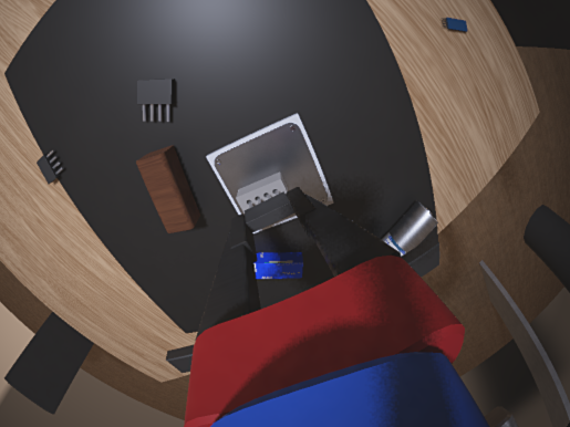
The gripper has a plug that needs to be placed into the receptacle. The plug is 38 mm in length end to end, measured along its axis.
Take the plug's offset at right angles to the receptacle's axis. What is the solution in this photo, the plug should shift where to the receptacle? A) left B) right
A

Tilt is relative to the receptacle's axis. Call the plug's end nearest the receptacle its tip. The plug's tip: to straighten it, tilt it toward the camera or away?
Toward, by 6°.

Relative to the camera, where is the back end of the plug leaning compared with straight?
Toward the camera

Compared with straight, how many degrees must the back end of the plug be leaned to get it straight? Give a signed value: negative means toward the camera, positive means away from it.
+6°

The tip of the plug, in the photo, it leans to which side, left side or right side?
left

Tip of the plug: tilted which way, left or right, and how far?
9° to the left
